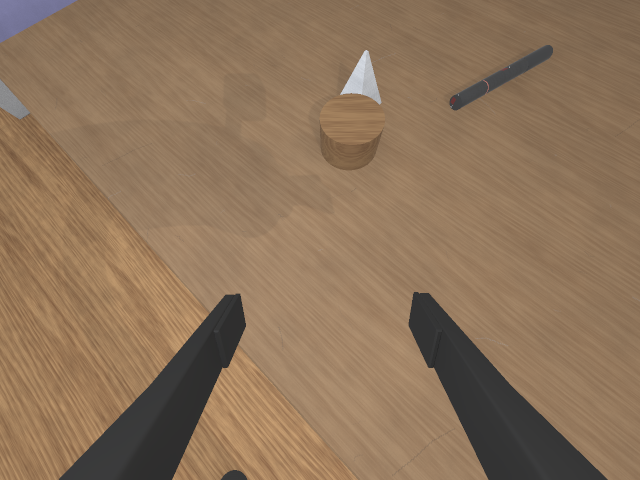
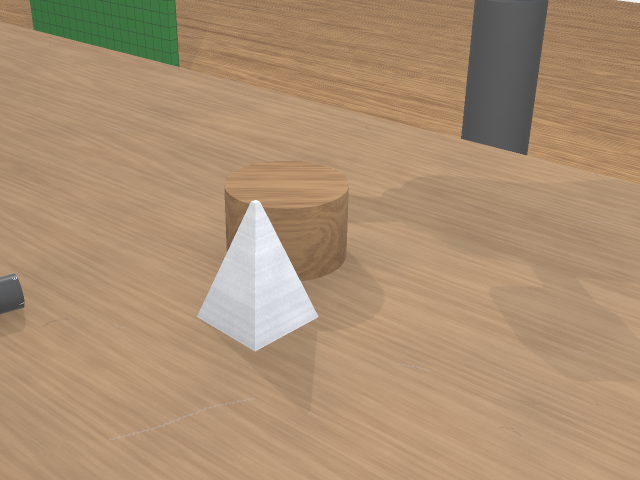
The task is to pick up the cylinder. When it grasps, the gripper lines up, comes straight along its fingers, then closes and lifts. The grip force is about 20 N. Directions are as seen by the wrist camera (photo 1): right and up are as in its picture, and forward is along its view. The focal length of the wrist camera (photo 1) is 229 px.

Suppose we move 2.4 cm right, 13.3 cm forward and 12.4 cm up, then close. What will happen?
It's held firmly, and lifts cleanly.

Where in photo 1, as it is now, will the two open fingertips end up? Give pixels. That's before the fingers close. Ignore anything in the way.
(310, 148) and (382, 147)

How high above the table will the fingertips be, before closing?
1.5 cm
